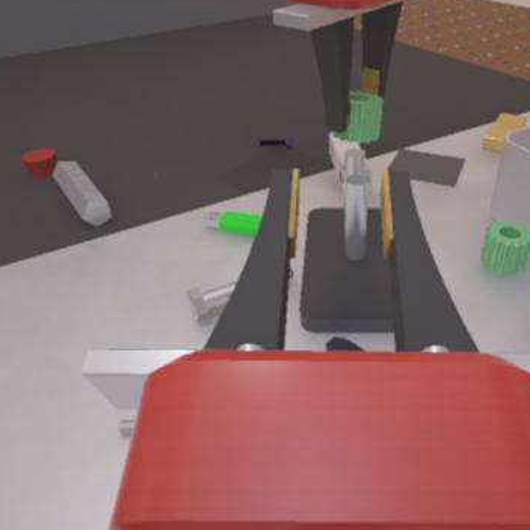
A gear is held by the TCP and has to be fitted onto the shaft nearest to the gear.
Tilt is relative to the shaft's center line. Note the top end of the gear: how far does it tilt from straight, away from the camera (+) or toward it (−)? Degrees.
5°

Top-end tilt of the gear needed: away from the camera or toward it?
The top end needs tilting 5° toward the camera.

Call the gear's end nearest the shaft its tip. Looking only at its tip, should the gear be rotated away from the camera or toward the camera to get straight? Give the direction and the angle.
Away from the camera, 5°

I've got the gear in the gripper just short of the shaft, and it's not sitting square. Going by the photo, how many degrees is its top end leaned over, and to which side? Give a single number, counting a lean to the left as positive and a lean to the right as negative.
-3°
